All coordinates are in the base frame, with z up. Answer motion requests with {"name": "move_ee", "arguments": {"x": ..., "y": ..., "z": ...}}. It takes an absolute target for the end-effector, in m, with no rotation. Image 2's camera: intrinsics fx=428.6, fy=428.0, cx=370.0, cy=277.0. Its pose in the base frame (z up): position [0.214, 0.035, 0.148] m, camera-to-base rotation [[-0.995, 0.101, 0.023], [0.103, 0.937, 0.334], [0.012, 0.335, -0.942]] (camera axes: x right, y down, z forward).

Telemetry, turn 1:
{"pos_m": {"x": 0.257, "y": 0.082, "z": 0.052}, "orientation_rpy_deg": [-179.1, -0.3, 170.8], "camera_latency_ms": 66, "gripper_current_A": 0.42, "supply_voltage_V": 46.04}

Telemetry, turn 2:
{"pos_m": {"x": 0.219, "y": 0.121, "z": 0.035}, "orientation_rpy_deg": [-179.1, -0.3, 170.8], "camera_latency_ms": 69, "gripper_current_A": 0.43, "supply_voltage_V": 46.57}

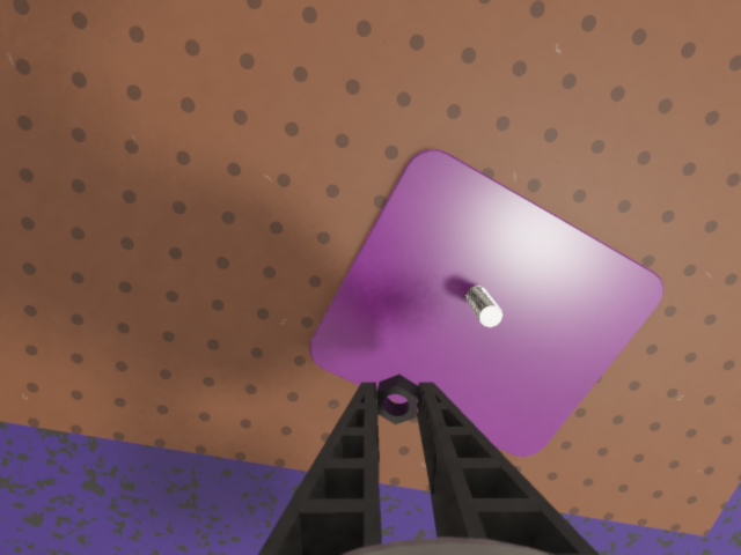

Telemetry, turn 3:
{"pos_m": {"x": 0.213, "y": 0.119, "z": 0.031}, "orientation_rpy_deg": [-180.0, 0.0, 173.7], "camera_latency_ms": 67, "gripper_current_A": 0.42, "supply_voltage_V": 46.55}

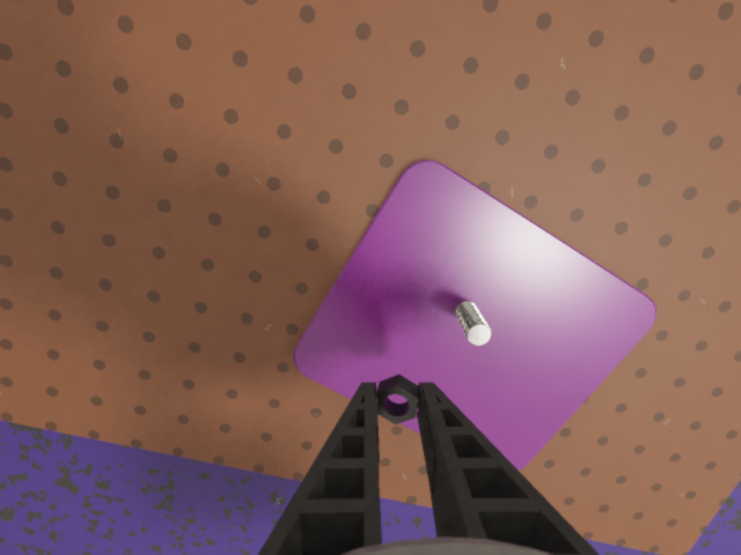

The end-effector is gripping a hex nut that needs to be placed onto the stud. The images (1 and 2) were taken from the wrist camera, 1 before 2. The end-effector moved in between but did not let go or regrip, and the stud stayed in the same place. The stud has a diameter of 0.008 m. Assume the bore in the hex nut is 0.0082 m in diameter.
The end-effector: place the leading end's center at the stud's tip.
{"name": "move_ee", "arguments": {"x": 0.185, "y": 0.104, "z": 0.025}}
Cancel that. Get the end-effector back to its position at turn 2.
{"name": "move_ee", "arguments": {"x": 0.219, "y": 0.121, "z": 0.035}}
